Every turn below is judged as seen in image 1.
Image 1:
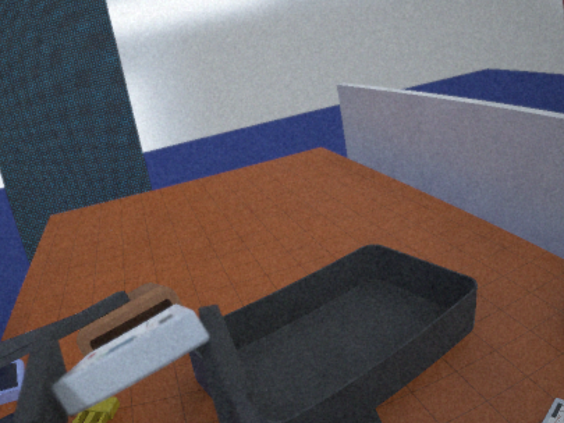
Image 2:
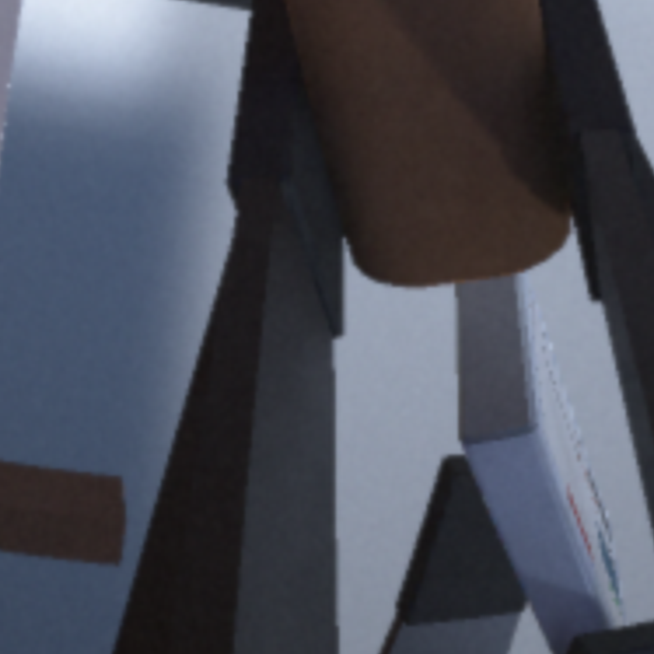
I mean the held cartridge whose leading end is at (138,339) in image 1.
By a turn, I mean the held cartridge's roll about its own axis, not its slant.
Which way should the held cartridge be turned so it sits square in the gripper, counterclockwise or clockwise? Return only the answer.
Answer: Clockwise
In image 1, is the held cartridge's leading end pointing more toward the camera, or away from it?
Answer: Away
